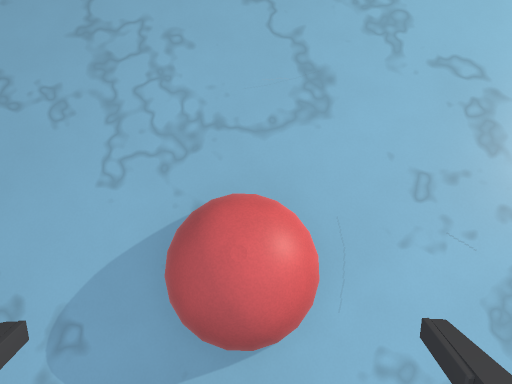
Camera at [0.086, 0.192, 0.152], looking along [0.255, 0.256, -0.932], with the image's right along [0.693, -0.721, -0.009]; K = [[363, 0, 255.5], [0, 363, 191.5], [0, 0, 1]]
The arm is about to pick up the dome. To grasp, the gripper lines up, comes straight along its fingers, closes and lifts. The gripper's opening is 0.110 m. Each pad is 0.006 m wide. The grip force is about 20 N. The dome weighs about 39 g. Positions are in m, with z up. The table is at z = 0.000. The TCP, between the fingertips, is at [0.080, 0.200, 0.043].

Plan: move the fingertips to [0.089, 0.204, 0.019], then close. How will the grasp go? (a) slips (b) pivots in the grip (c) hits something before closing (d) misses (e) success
a

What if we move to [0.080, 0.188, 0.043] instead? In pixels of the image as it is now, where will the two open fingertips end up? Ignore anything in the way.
[51, 363] and [455, 360]

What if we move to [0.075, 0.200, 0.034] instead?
[31, 342] and [396, 340]

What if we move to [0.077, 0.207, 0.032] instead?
[28, 319] and [381, 317]
